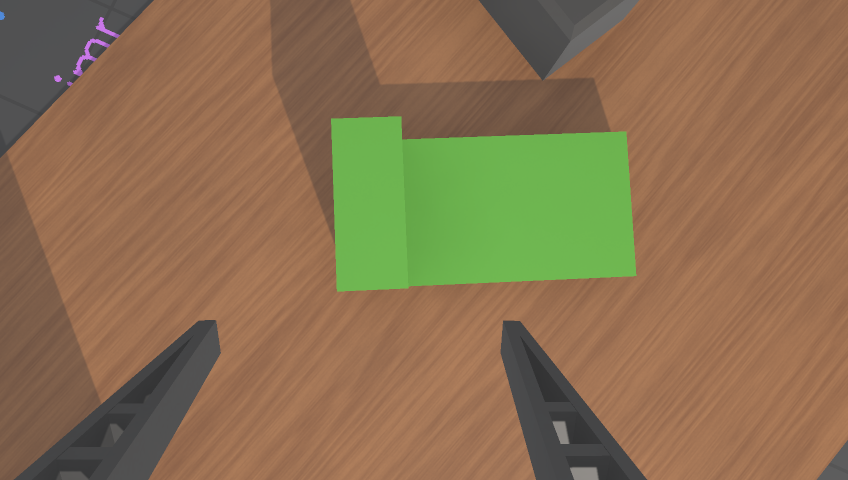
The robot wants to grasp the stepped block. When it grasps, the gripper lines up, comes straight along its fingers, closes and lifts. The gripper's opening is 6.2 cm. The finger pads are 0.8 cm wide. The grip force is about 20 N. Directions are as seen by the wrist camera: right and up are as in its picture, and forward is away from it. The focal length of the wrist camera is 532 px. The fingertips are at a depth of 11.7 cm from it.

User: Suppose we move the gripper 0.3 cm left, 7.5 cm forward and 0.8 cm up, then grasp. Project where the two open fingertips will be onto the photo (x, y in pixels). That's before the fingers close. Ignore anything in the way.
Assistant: (291, 277) and (463, 277)

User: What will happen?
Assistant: It's held firmly, and lifts cleanly.

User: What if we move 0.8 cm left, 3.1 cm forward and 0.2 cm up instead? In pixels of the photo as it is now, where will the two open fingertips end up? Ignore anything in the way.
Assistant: (234, 308) and (458, 308)

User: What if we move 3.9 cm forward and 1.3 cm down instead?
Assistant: (270, 356) and (482, 356)

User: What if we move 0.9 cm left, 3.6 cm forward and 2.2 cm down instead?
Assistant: (235, 390) and (452, 389)
